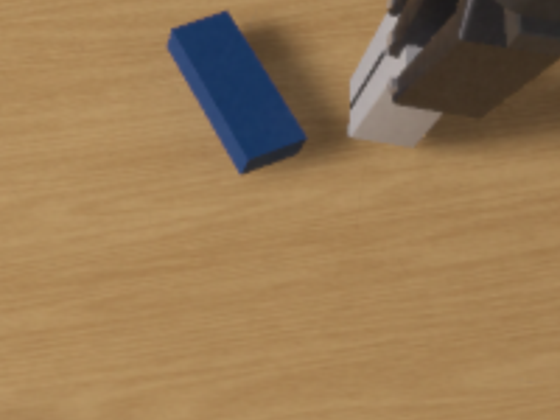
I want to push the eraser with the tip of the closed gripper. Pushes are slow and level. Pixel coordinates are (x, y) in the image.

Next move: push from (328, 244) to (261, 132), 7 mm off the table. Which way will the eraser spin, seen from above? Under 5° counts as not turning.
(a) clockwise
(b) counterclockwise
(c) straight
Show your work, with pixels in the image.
In the image, it goes mostly up.
The center of mass is at (233, 90).
The push's line passes through the center of mass.
Pushing up, through the center of mass, slides it with almost no turn.
Answer: c
